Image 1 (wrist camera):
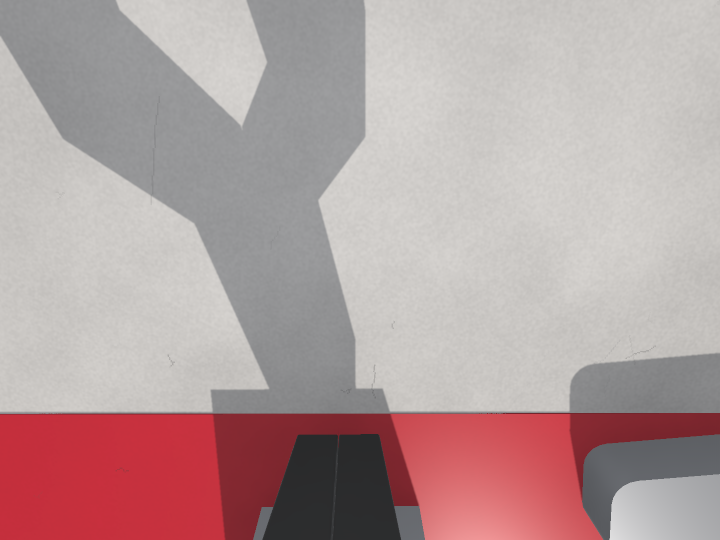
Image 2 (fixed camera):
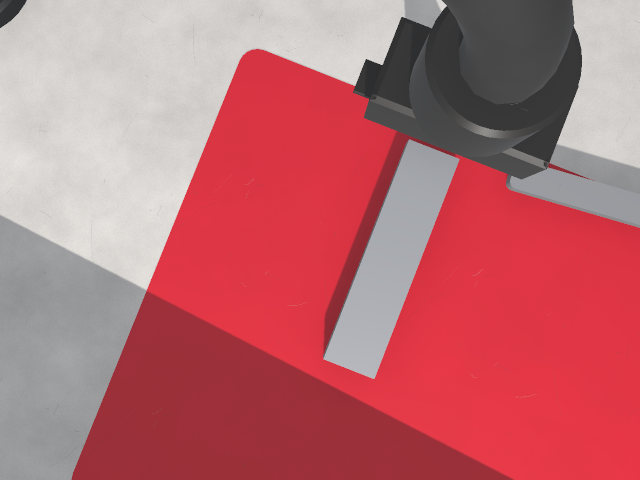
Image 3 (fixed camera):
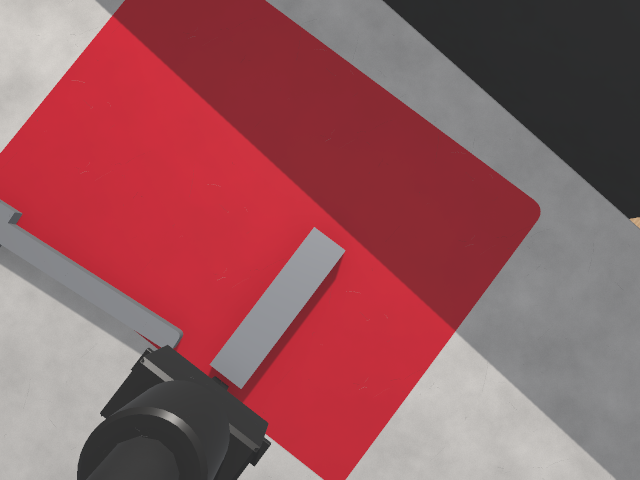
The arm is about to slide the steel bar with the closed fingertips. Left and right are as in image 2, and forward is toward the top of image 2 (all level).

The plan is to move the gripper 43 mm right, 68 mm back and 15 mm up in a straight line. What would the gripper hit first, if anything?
The steel bar
